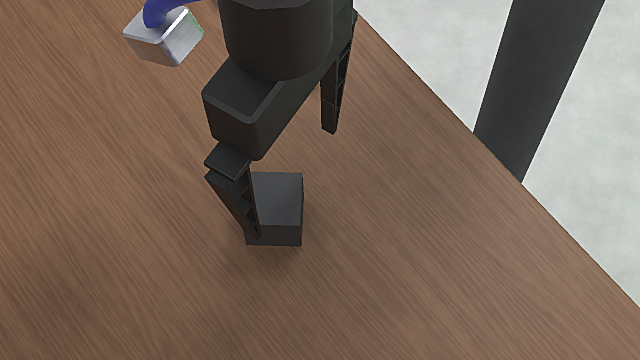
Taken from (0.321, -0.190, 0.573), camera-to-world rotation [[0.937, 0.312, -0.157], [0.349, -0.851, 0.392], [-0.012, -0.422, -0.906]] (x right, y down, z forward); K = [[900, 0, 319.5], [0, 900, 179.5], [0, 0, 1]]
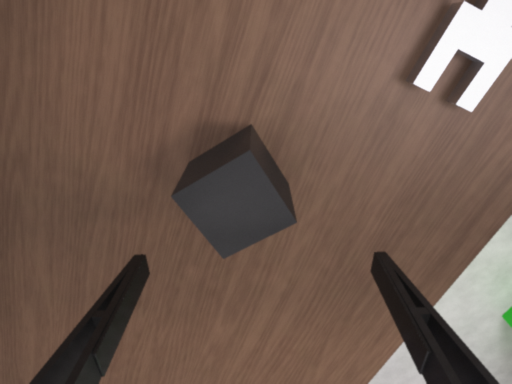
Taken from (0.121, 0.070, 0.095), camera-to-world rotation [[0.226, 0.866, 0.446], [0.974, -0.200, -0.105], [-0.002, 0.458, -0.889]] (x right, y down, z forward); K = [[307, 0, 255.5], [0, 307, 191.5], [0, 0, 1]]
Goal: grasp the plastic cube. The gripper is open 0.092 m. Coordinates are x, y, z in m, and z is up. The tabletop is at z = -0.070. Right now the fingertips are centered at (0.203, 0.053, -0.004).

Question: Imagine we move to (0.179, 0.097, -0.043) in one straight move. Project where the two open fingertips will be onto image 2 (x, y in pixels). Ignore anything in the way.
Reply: (243, 154) and (438, 151)

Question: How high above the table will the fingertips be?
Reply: 0.027 m

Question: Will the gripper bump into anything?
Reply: Yes
